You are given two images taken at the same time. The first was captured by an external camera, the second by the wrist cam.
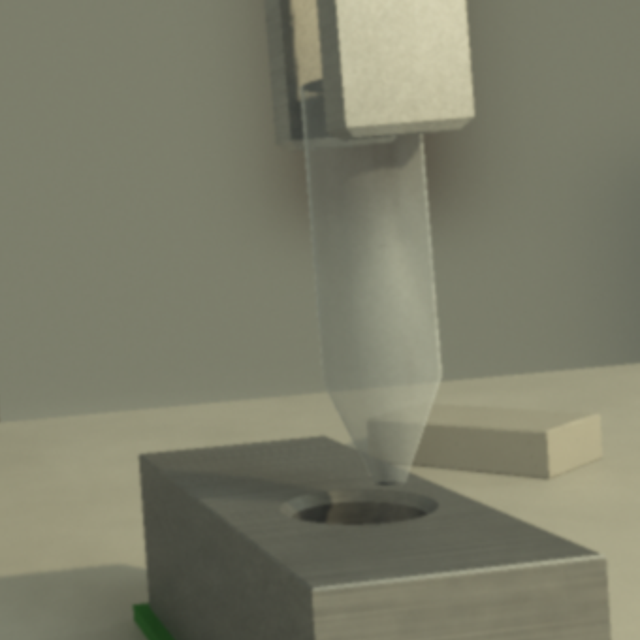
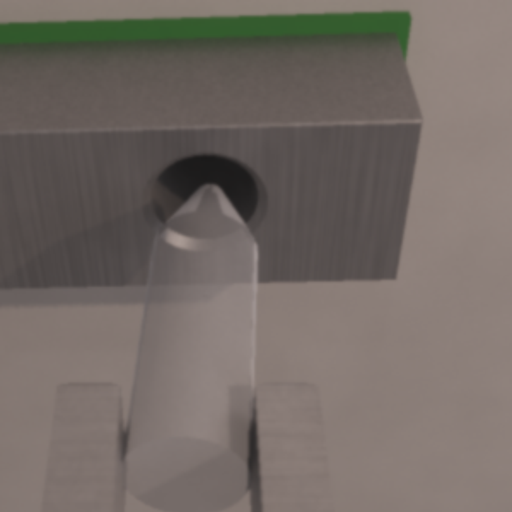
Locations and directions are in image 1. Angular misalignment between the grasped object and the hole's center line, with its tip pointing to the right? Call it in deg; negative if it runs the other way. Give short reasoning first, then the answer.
Tip at [389, 483]
50 mm back along its center line: [364, 158]
If it were straight, that would be at [368, 156]
The difference has a component of 4.0 px to the left
At about 6.75 px/mm, that's 4.0 / 6.75 = 0.6 mm
Its tail end leans asin(0.6 / 50) = 1° that way, so its tip points to the right
Final answer: 1

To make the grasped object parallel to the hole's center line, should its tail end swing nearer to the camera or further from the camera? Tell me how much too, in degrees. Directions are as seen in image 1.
Nearer, 4°
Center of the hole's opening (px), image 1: [357, 506]
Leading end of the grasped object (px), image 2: [210, 194]
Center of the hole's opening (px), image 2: [204, 204]
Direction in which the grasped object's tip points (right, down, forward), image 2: [0.07, -0.69, 0.72]
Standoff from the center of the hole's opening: 3.2 mm
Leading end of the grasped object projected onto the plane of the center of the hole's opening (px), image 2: [209, 183]
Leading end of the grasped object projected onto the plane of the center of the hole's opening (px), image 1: [391, 504]

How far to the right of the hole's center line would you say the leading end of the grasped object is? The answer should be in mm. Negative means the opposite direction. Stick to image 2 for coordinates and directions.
1.0

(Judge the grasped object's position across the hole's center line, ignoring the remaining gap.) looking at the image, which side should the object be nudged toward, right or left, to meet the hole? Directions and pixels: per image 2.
left
